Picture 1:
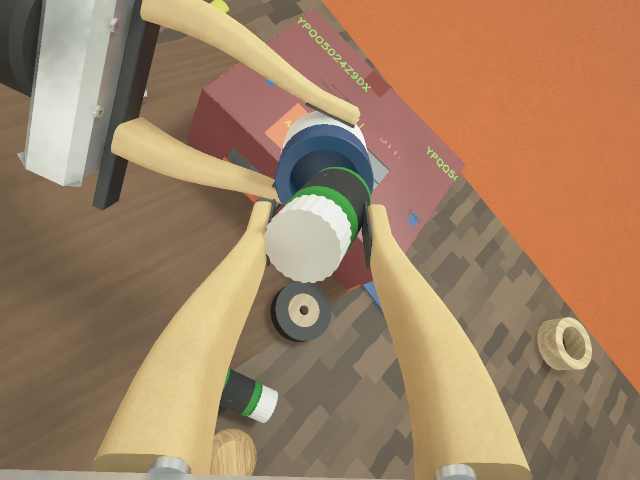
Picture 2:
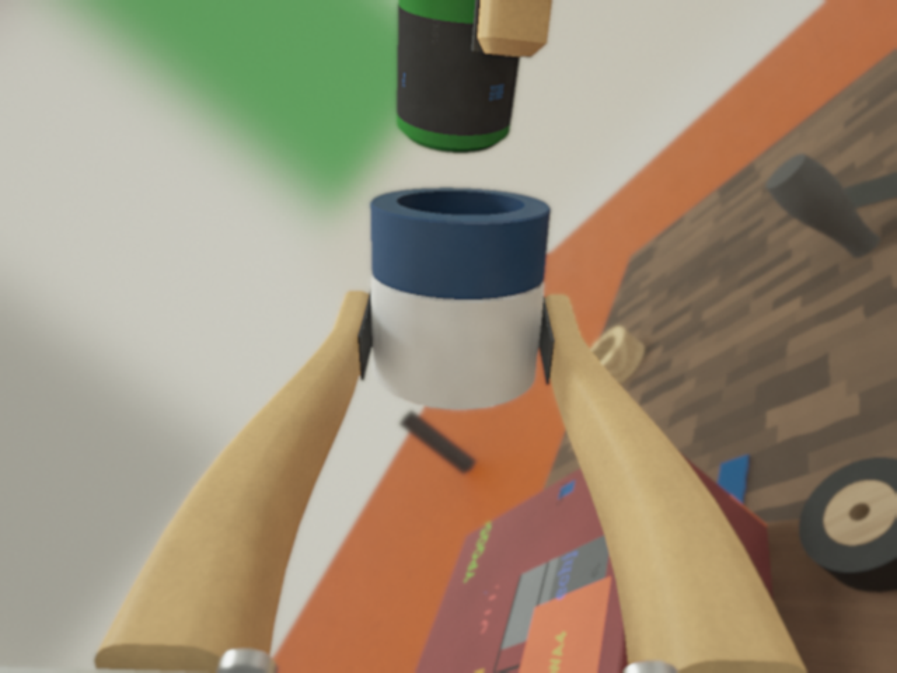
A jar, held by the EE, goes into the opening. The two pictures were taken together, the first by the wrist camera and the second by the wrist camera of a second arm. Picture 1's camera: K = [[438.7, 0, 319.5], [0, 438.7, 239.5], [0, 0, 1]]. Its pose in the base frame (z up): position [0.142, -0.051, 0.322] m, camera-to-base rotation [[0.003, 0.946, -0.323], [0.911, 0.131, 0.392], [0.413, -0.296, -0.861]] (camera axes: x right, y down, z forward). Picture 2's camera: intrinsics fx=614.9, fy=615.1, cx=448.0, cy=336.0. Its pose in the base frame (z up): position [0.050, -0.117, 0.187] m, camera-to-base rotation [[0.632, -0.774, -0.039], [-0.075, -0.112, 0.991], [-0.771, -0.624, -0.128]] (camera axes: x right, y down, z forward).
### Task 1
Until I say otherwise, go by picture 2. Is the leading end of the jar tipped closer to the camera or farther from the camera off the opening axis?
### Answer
Farther

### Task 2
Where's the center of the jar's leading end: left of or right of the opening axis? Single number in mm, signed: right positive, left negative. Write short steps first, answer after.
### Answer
Leading end at (452, 134), opening at (460, 201)
Gap along the axis ≈ 12.7 mm
Pushed straight in, it lands at (450, 197)
Its miss has a component of 9.8 px left
Scale that way ≈ 4.74 px/mm
Offset = 9.8 / 4.74 = 2.1 mm
So: -2.1

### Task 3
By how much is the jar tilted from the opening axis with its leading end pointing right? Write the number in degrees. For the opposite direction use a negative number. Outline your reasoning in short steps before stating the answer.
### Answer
Leading end at (452, 134)
20 mm back along its center line: (460, 29)
If it were straight, that would be at (455, 26)
The difference has a component of 5.0 px right
At about 5.26 px/mm, that's 5.0 / 5.26 = 1.0 mm
Its rear end leans asin(1.0 / 20) = 3° that way, so its leading end points left
So: -3

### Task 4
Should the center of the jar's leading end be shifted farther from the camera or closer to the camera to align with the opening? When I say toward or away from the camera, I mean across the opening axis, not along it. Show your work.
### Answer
Picture 2: leading end at (452, 134), opening at (460, 201)
Picture 1: leading end at (339, 197), opening at (324, 183)
Let g be the gap along the axis, d the offset away from picture 2's camera, and s the offset to the right in picture 2
s ≈ -2.1 mm
In picture 2 it looks 13.5 mm out along the axis: 0.98 g + 0.19 d = 13.5
In picture 1 it looks 5.5 mm across the axis (right is positive): 0.92 d - 0.4 s = 5.5
Solving: g = 12.8 mm, d = 5.1 mm
So: Closer
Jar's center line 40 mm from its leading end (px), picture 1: (303, 244)
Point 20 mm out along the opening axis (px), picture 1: (324, 205)
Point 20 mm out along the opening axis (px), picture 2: (464, 98)
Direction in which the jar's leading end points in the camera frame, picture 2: [-0.07, 0.77, 0.63]
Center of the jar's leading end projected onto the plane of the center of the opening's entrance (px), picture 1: (338, 183)

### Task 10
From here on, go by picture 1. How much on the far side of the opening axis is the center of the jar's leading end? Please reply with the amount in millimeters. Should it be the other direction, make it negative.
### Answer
0.4
